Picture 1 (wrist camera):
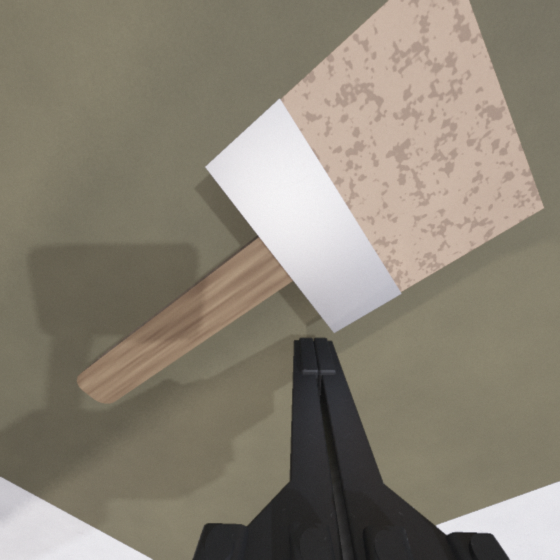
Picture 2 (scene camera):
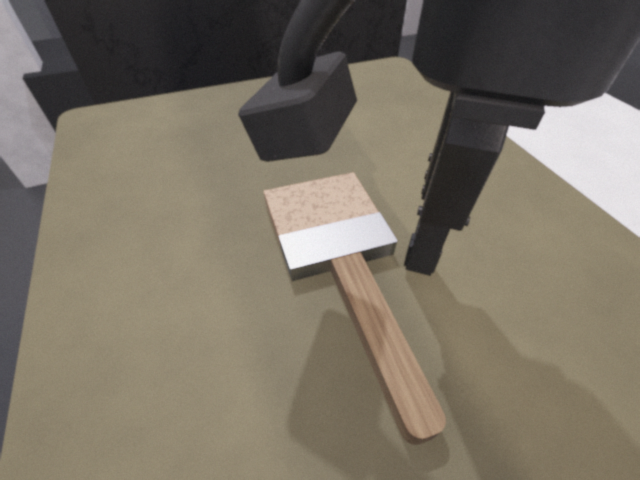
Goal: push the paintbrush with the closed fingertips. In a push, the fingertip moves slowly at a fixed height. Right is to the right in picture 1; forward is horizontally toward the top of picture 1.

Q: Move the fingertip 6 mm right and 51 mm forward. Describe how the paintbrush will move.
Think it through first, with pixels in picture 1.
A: The push goes from (312, 355) to (338, 228).
In picture 1, it goes mostly up.
The center of mass is at (296, 241).
The push's line passes right of the center of mass.
Pushing up, right of the center of mass, turns it counterclockwise.
Answer: It slides, and turns counterclockwise by about 20° (seen from above).
